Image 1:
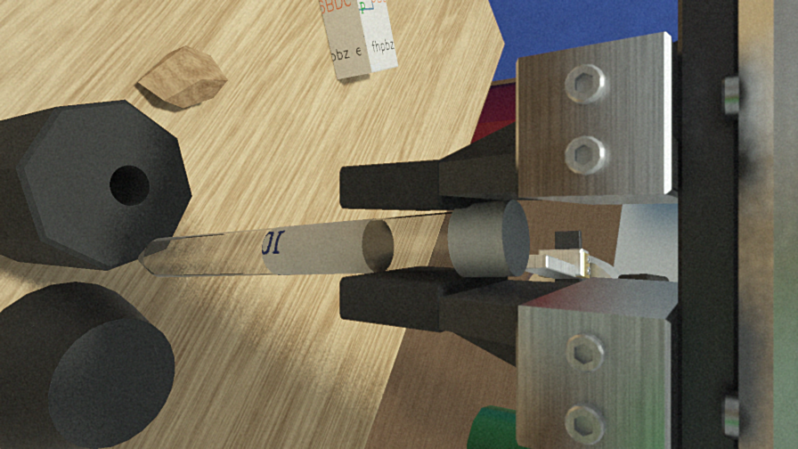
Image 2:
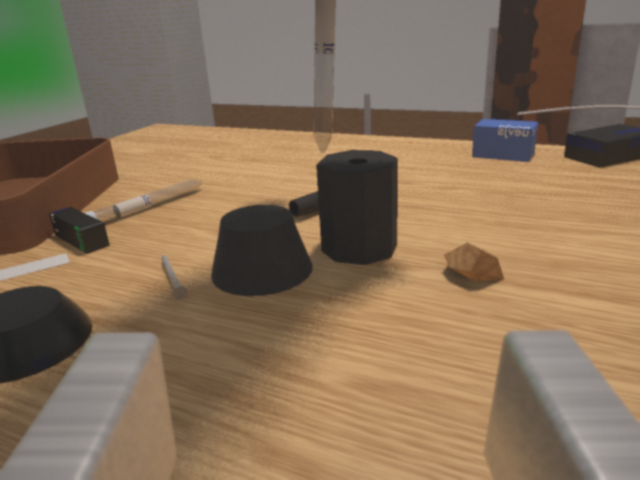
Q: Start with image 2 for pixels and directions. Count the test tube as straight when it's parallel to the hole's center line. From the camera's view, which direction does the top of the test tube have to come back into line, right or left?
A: Left
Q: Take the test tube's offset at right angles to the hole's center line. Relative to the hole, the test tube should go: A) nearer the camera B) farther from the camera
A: B
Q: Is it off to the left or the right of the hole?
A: left
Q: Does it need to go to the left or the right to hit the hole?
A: right
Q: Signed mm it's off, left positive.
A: 19.4 mm
